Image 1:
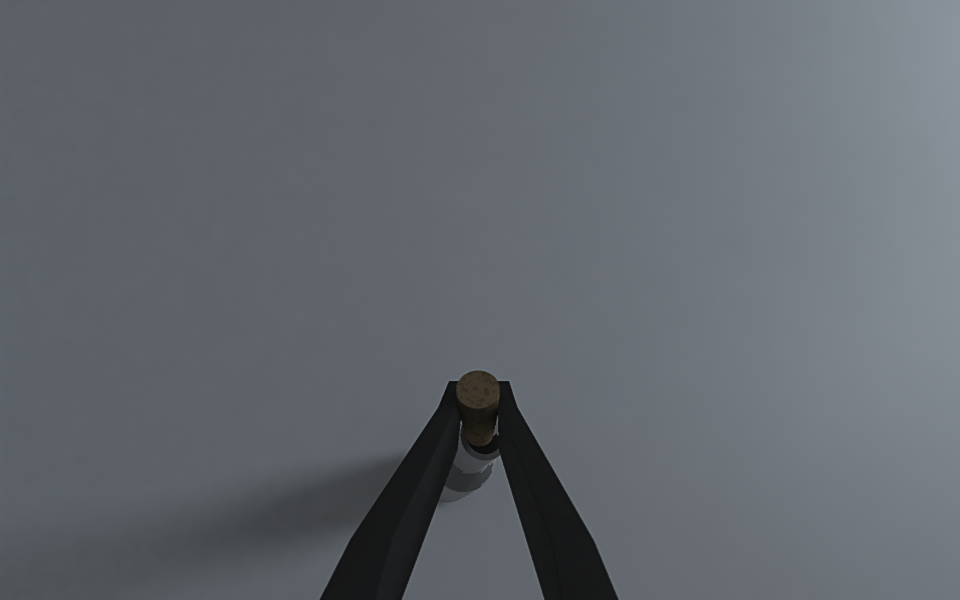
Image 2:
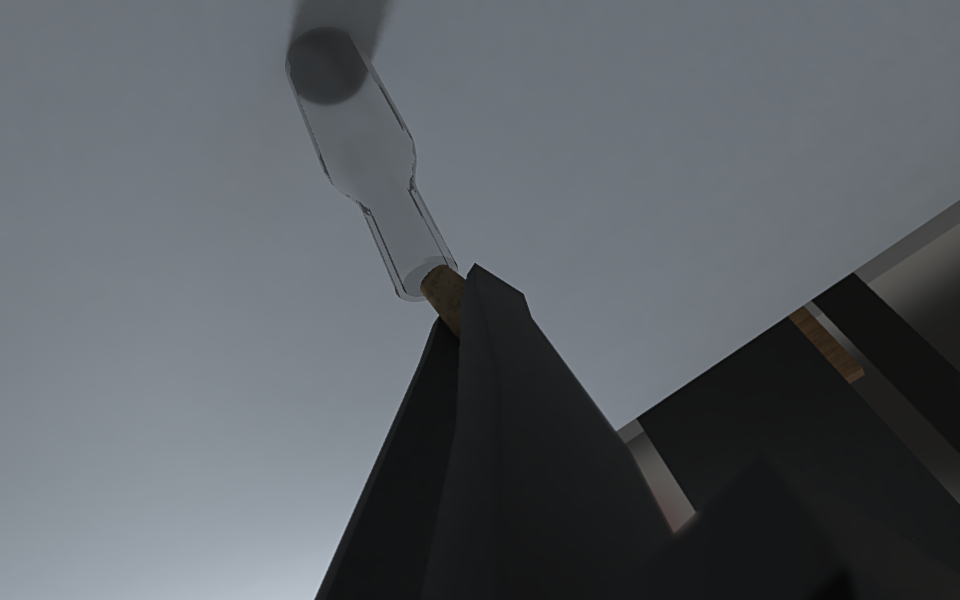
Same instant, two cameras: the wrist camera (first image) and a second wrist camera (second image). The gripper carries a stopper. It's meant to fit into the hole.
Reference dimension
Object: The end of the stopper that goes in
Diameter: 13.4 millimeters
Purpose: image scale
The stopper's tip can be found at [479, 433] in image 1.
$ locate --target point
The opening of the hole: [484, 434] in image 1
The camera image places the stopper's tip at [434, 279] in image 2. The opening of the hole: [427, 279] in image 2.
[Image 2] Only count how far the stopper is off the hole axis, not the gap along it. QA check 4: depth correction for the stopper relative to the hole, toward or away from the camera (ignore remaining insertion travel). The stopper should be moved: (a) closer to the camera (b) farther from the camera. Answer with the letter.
b
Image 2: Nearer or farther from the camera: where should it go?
farther
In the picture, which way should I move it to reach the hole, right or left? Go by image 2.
left
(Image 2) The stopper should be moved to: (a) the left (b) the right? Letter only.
a
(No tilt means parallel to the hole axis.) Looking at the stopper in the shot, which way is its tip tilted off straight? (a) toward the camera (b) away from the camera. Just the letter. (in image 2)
a
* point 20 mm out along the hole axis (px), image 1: [495, 423]
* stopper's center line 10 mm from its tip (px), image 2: [458, 302]
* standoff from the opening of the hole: 0.002 m
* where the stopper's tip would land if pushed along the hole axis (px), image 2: [432, 274]
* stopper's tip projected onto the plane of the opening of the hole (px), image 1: [478, 434]
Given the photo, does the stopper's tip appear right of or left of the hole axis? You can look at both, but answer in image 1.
left
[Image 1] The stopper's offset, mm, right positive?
-2 mm
